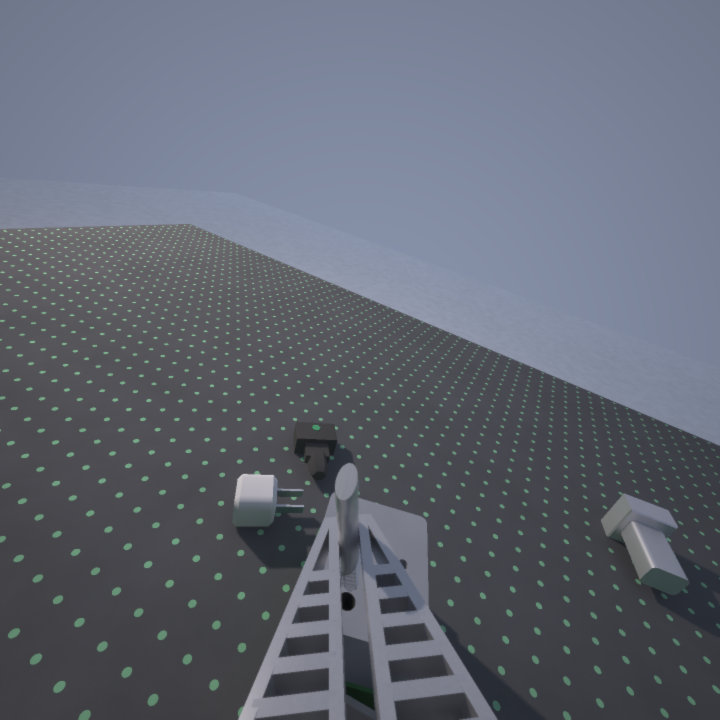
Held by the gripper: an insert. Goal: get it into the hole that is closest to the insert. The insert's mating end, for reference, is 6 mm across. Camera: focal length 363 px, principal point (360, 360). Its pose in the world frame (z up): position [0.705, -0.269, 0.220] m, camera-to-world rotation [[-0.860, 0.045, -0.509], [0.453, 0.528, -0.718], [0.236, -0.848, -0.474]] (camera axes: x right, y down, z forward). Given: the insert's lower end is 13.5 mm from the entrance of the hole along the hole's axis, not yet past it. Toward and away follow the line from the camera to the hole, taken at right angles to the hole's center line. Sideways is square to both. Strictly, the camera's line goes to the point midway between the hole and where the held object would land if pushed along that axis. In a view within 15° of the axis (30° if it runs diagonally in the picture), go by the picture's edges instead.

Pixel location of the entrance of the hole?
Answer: (346, 601)
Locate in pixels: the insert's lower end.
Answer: (351, 583)
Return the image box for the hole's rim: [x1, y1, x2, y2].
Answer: [338, 592, 354, 610]
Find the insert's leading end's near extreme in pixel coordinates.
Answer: (348, 591)
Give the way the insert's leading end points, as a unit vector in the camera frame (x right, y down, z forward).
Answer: [0.00, 0.79, 0.61]
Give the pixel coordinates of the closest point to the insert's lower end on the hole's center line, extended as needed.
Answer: (354, 583)
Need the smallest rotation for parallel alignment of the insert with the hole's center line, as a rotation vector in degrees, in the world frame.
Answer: [1, -16, 0]
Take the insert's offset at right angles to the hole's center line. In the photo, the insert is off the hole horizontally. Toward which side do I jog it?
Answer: The right side
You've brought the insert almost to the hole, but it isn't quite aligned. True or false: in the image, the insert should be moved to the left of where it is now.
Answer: False
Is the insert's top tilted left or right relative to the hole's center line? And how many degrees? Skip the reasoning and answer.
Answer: left, 10 degrees
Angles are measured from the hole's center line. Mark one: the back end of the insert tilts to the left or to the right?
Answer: left
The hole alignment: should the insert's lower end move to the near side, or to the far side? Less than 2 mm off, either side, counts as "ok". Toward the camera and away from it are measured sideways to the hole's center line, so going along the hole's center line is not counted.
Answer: ok
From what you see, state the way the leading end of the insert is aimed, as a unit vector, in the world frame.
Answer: [-0.28, -0.02, -0.96]
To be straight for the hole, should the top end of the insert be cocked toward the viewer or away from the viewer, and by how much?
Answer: Away from the viewer, 13°
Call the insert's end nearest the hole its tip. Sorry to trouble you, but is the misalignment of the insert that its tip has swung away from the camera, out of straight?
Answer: Yes
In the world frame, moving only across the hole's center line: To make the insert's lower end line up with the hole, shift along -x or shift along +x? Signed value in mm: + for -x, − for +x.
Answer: 1.2
